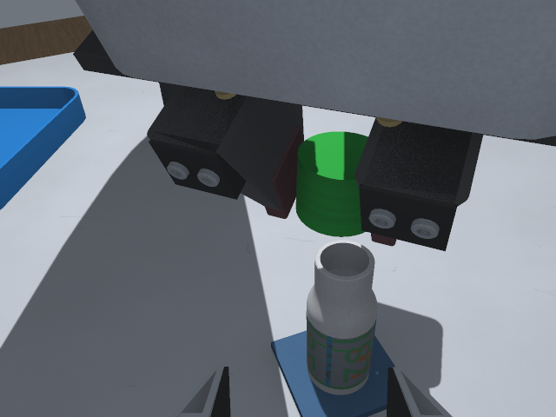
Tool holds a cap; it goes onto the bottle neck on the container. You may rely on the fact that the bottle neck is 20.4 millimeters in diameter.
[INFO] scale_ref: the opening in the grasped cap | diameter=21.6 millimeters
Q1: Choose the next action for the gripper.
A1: Tilt the cap's rear end 3 degrees left, pivoting on its lower end. Move the cap 3.1 mm right and 4.9 mm away from the camera. Then push it straight on.
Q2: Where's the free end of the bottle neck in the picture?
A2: (344, 258)
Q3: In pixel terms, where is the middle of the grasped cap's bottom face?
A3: (337, 209)
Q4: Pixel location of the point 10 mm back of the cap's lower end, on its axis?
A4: (340, 182)
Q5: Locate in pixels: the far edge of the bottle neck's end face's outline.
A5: (345, 240)
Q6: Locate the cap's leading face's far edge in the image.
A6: (339, 185)
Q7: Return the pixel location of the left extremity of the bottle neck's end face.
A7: (315, 257)
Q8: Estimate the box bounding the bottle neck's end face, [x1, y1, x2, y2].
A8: [315, 240, 373, 279]
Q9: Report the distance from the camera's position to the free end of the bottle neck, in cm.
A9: 16.2 cm
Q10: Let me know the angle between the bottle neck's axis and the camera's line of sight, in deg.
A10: 47
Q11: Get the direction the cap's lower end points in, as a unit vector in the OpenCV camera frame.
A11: [0.00, 0.78, 0.62]
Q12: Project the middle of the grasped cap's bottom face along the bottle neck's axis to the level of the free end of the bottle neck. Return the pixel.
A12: (334, 268)
